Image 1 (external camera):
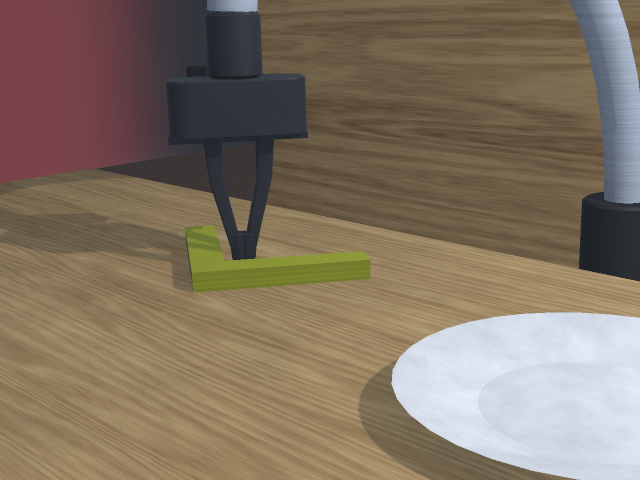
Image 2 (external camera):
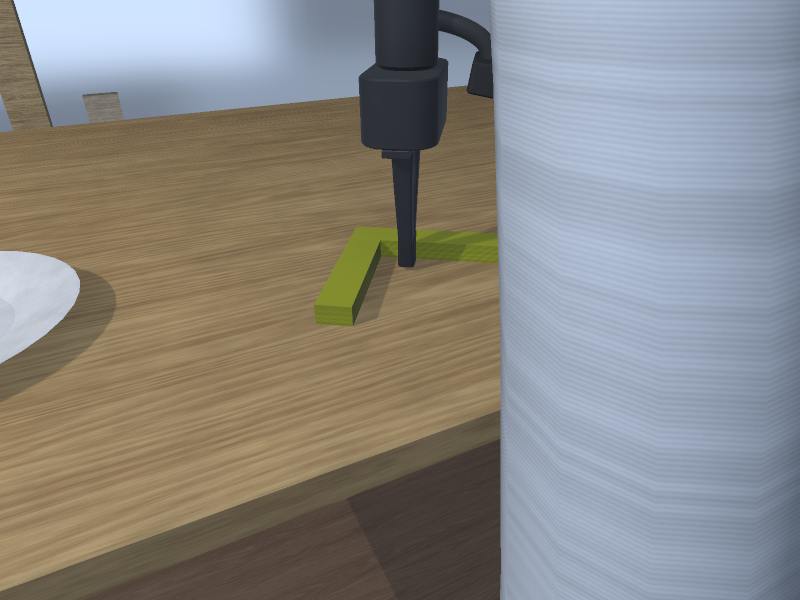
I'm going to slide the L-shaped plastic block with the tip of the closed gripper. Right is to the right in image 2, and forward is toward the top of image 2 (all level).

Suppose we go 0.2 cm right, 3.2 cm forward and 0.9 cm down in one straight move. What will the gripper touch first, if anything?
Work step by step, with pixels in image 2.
Path of the gripper's tip: [407, 262] to [408, 255]
Height above the table: 0.5 cm to -0.3 cm
After 0.9 cm, a finger hits the L-shaped plastic block at [404, 224].
Answer: The L-shaped plastic block
